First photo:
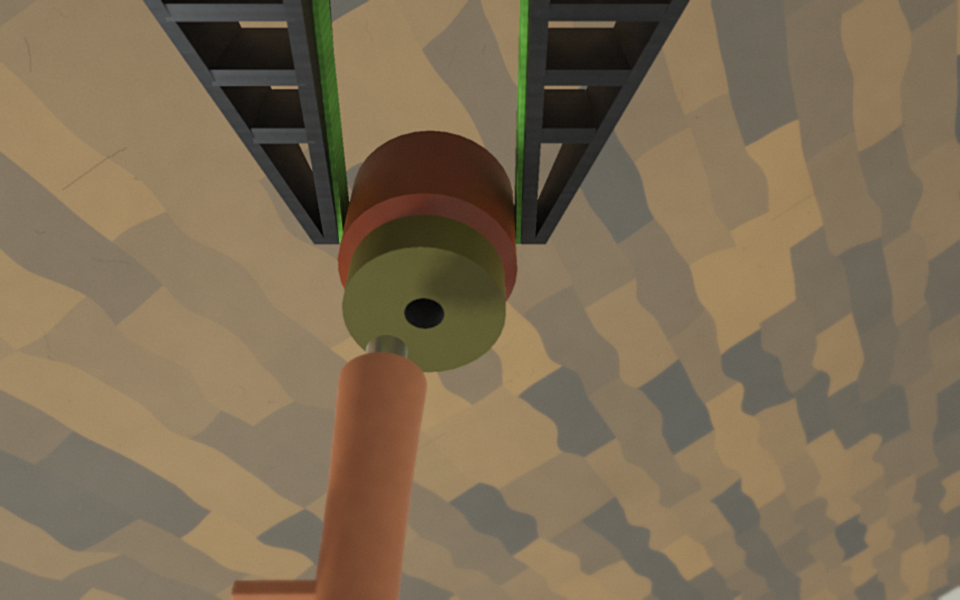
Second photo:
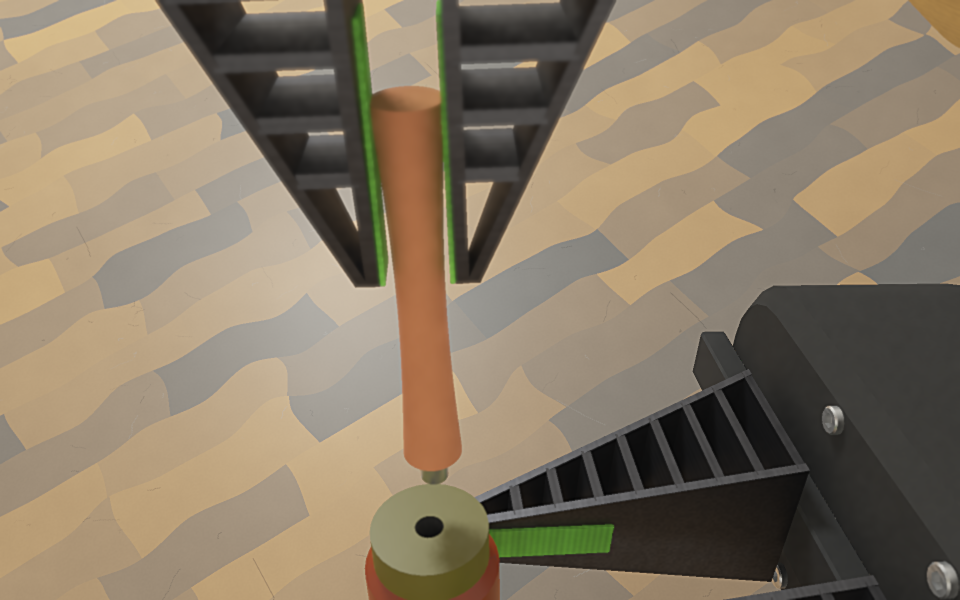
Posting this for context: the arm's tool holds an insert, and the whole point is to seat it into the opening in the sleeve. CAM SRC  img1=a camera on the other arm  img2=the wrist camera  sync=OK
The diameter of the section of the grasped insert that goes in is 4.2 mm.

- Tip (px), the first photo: [387, 349]
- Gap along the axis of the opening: 7.3 mm

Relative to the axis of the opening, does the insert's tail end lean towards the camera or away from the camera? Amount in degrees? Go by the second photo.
0 deg
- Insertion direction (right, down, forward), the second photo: [0.03, 0.84, 0.54]
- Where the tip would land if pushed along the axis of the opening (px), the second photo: [437, 509]
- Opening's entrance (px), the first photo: [424, 313]
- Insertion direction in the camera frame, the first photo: [0.00, -0.63, 0.77]
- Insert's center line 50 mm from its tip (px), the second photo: [410, 162]

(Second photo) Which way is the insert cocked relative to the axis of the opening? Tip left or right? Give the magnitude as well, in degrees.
0 deg

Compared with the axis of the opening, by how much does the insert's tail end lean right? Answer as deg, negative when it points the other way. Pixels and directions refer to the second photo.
0
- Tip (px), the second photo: [434, 474]

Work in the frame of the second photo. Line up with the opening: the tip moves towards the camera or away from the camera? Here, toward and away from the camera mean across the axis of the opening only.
Towards
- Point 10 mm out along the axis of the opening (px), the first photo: [419, 378]
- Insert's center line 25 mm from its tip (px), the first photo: [359, 567]
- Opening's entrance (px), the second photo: [429, 526]
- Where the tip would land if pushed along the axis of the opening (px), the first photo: [393, 303]
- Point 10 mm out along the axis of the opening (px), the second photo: [425, 478]
